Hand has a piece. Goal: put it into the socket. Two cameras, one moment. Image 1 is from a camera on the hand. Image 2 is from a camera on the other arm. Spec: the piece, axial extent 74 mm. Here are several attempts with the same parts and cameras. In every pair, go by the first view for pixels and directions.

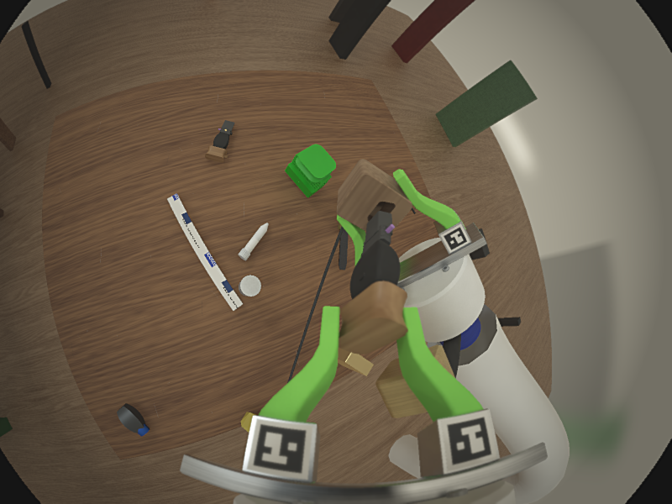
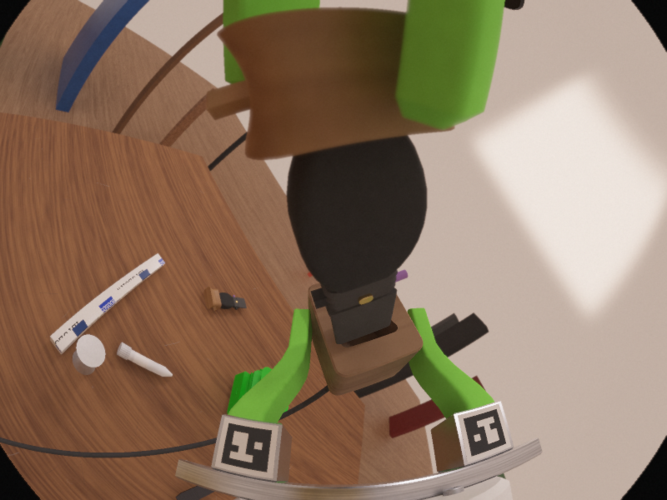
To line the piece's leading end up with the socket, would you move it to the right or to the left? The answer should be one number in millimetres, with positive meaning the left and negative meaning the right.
-2.1
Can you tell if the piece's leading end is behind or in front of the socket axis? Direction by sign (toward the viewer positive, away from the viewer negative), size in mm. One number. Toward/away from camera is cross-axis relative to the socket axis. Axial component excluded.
-2.2

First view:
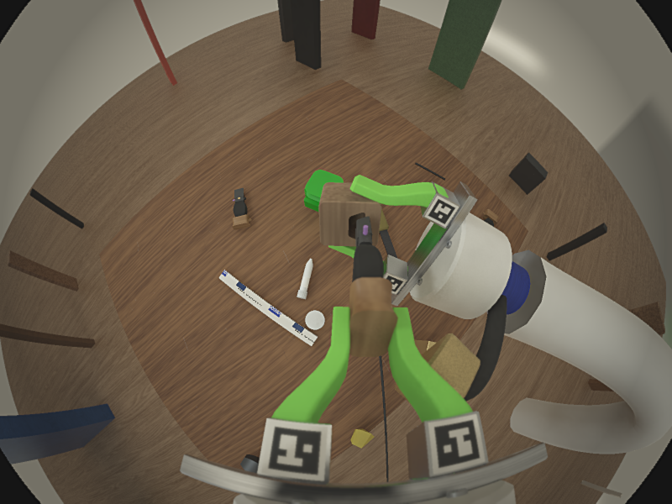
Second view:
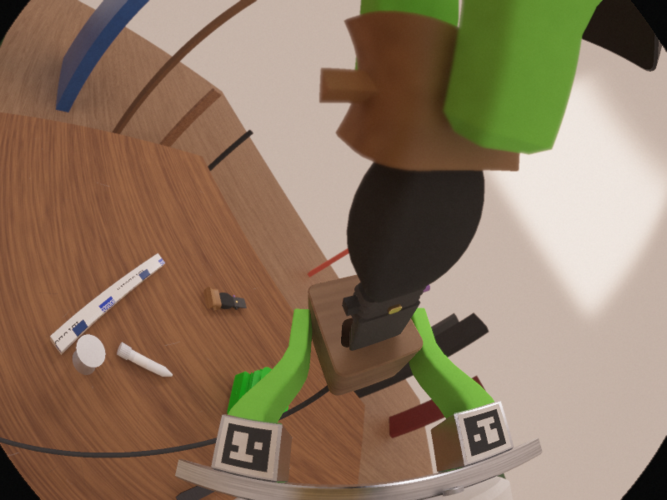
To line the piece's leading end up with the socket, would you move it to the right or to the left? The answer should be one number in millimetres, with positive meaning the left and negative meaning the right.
3.3
